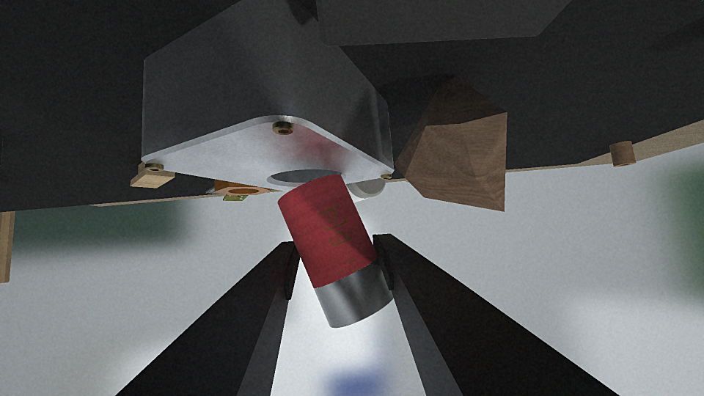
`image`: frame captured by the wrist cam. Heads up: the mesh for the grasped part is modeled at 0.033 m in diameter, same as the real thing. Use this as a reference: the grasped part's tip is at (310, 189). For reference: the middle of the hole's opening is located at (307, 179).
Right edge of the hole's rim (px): (342, 177)
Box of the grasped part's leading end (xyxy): [277, 173, 341, 203]
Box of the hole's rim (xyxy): [271, 170, 342, 186]
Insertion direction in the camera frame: [-0.08, -0.99, 0.13]
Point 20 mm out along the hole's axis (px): (309, 219)
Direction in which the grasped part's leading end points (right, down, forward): [-0.41, -0.90, 0.11]
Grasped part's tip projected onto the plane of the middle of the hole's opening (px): (309, 178)
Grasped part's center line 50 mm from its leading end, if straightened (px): (316, 296)
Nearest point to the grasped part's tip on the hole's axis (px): (308, 190)

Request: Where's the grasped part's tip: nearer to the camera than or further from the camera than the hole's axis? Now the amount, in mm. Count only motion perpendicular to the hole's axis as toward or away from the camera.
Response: Can't tell exactly from this view: probably between 5.0 mm nearer and 5.0 mm further. A closer look or another angle would help.

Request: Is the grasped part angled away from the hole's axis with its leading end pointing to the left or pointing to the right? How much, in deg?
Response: Left, 20°

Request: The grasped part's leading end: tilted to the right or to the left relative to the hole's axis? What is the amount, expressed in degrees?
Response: Left, 20°
